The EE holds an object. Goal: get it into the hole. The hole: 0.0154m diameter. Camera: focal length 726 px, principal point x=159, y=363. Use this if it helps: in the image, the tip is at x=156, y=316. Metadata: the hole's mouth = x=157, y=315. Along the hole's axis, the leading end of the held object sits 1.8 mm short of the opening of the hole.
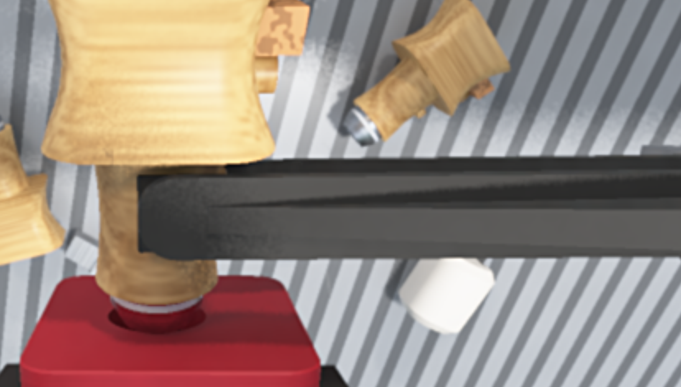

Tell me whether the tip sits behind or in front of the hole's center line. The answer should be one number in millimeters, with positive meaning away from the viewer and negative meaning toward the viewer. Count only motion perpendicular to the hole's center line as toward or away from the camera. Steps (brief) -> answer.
Tip at x=156, y=316, hole at x=157, y=315
Gap along the axis ≈ 1.8 mm
Pushed straight in, it lands at x=156, y=327
Its miss has a component of 12.3 px toward the viewer
Scale that way ≈ 2.21 px/mm
Offset = 12.3 / 2.21 = 5.6 mm
=> -5.6
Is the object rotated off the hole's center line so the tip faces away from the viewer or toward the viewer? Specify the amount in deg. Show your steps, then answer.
If it were straight, the object would be seen about 71° from end-on
It's seen about 60° from end-on
Its back end leans 71 - 60 = 11° toward the viewer, so its tip points away from the viewer
=> away, 11°
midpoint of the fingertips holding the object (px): x=136, y=204
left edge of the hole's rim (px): x=107, y=315
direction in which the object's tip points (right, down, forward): [0.00, 0.83, 0.56]
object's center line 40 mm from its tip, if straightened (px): x=155, y=16
